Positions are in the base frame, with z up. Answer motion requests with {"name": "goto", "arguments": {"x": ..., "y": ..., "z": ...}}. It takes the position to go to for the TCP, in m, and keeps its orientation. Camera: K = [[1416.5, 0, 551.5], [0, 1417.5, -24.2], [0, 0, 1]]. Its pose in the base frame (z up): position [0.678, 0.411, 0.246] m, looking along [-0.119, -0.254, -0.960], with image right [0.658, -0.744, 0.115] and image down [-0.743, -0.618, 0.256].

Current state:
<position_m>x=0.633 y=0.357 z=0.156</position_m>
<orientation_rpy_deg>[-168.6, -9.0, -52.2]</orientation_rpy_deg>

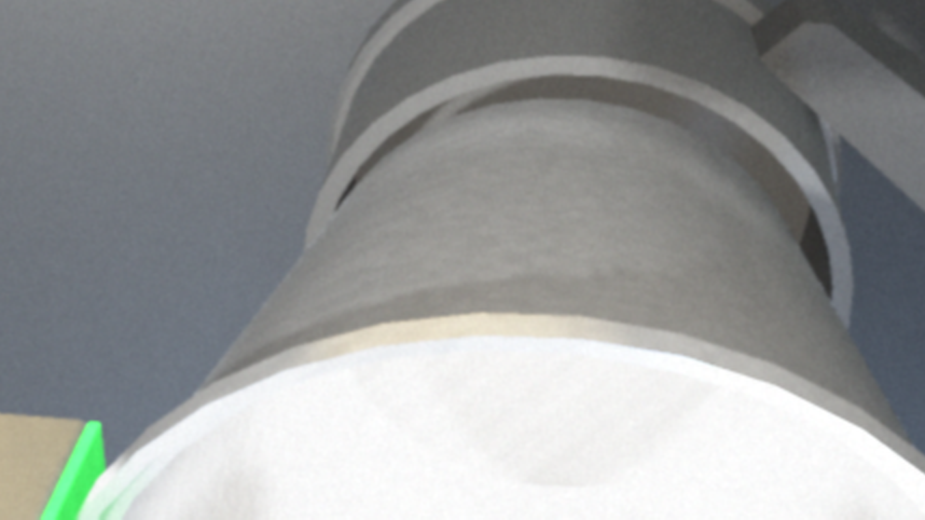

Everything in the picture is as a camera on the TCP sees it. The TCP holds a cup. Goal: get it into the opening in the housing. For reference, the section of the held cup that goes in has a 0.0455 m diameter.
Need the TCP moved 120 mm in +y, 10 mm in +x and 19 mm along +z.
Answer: {"name": "goto", "arguments": {"x": 0.643, "y": 0.477, "z": 0.175}}
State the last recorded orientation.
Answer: [-168.6, -9.0, -52.2]
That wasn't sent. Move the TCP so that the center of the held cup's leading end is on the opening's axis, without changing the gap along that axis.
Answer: {"name": "goto", "arguments": {"x": 0.634, "y": 0.356, "z": 0.156}}
